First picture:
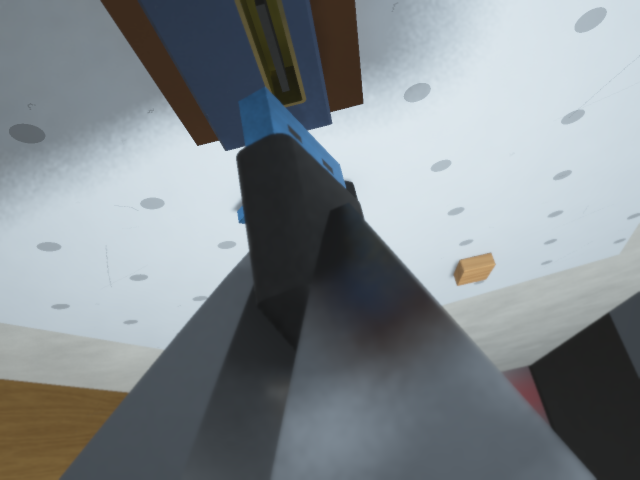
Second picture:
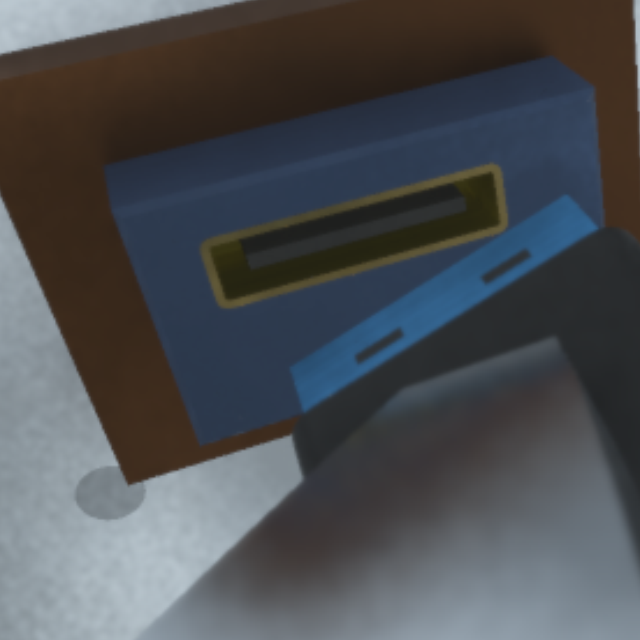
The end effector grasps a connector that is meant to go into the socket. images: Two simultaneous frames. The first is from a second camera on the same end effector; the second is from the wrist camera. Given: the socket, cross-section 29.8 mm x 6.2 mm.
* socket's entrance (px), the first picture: (275, 55)
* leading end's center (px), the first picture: (295, 135)
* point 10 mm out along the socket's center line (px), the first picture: (283, 94)
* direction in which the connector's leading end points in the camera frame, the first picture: [-0.19, -0.88, 0.44]
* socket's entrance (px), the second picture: (361, 235)
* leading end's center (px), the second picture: (441, 302)
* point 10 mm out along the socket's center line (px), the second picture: (386, 277)
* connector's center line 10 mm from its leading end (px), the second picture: (473, 356)
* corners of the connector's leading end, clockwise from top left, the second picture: (289, 366), (566, 192), (589, 239), (322, 406)
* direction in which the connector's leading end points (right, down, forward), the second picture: [-0.32, -0.55, 0.77]
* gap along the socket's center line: 17.9 mm
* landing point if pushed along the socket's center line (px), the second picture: (389, 224)
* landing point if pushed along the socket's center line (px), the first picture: (280, 66)
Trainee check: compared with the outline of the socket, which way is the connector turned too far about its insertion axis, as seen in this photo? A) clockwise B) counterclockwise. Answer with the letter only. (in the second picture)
B
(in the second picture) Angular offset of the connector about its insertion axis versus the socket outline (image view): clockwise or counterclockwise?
counterclockwise
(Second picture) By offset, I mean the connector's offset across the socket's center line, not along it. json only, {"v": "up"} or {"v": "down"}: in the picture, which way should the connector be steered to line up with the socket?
{"v": "down"}
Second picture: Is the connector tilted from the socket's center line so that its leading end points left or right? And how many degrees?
right, 2 degrees
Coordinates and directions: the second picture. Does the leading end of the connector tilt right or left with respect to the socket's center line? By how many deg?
right, 2 degrees
